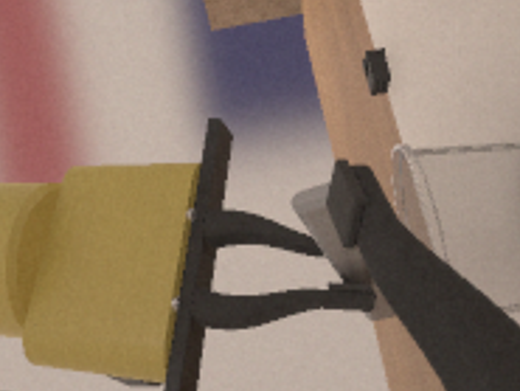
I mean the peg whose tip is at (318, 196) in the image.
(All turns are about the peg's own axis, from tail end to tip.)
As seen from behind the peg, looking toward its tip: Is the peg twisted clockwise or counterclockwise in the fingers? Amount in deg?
18 degrees clockwise
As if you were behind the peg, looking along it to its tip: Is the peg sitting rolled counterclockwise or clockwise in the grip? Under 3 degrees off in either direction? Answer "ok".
clockwise
